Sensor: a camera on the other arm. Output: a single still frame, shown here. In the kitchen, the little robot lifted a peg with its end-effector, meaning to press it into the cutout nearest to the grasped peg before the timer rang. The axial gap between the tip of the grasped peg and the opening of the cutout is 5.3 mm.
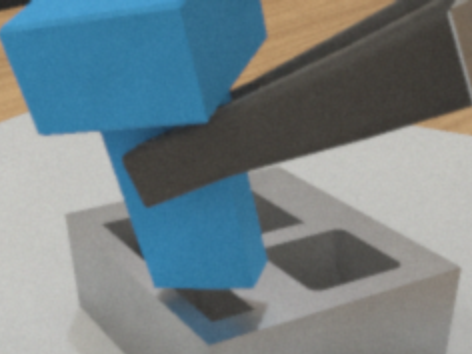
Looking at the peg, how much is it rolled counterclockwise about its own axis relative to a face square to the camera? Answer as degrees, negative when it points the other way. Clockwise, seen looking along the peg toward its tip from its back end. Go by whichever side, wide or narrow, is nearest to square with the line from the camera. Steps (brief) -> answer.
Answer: Across its tip, its midline runs from (166,278) to (258,277)
Square to the camera, that would run from (163,292) to (259,263)
So it's rolled about 29° clockwise
Answer: -29
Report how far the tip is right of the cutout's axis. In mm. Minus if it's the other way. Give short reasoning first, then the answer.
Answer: Tip at (211,277), cutout at (206,292)
Gap along the axis ≈ 5.3 mm
Pushed straight in, it lands at (212,293)
Its miss has a component of 6.0 px right
Scale that way ≈ 3.13 px/mm
Offset = 6.0 / 3.13 = 1.9 mm
Answer: +1.9
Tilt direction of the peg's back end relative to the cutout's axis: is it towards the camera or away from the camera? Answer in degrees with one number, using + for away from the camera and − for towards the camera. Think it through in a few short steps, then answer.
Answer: If it were straight, the peg would be seen about 64° from end-on
It's seen about 59° from end-on
Its back end leans 64 - 59 = 5° towards the camera, so its tip points away from the camera
Answer: -5
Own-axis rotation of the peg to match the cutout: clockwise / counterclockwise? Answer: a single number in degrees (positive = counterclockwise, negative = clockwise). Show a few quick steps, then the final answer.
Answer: Across its tip, its midline runs from (166,278) to (258,277)
Matched to the cutout, that would run from (188,259) to (236,297)
So it's rolled about 40° counterclockwise
Answer: -40
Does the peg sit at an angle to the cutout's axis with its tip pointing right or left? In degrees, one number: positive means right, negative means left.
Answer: +12
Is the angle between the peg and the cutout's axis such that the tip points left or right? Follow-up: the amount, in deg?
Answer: right, 12°
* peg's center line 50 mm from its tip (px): (166,120)
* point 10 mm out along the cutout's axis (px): (204,263)
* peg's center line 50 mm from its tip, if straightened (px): (204,108)
